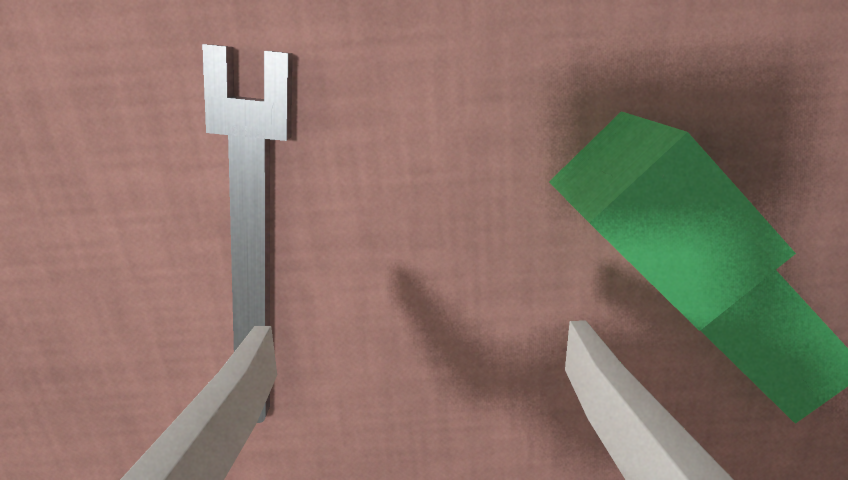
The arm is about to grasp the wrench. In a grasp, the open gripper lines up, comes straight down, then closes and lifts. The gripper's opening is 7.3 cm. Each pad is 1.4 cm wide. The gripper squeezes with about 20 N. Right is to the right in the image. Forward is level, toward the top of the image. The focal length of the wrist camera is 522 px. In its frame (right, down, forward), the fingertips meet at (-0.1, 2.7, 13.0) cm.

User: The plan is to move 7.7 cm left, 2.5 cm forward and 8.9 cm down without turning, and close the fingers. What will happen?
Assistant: It's held firmly, and lifts cleanly.
